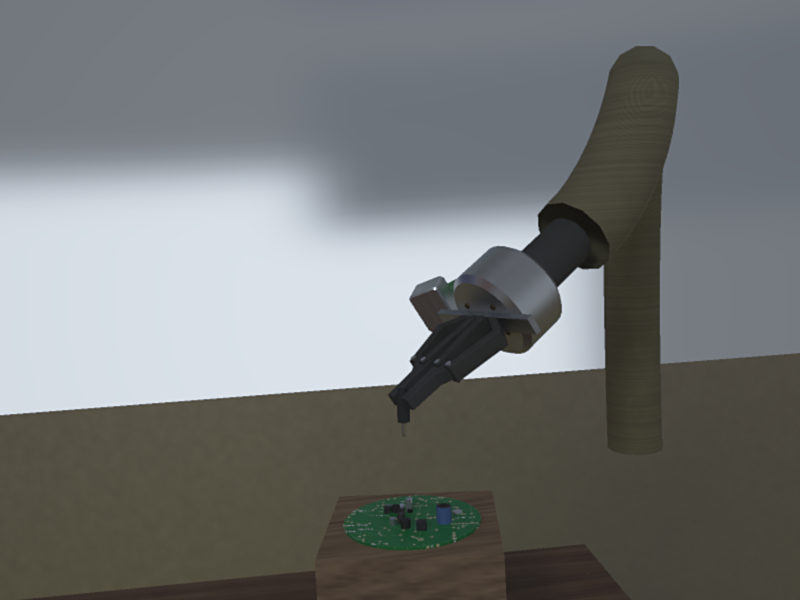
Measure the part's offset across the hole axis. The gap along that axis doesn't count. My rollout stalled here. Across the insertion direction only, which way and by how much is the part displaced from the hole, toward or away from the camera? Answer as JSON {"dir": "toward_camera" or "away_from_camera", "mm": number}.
{"dir": "away_from_camera", "mm": 33}
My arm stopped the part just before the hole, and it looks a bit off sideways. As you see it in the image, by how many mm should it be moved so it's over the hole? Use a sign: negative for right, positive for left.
-26 mm
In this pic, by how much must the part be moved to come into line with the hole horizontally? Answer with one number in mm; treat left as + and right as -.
-26 mm
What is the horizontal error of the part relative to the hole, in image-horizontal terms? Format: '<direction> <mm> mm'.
left 26 mm
